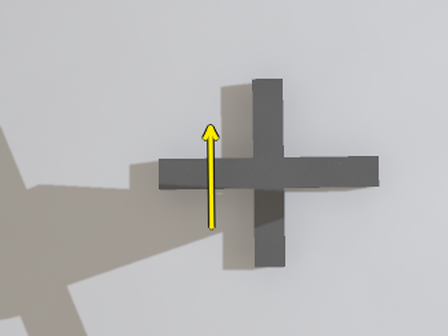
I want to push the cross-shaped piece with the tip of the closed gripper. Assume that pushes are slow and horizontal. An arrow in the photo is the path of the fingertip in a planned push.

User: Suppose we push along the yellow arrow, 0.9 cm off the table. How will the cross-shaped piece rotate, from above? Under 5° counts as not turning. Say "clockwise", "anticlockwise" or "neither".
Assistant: clockwise
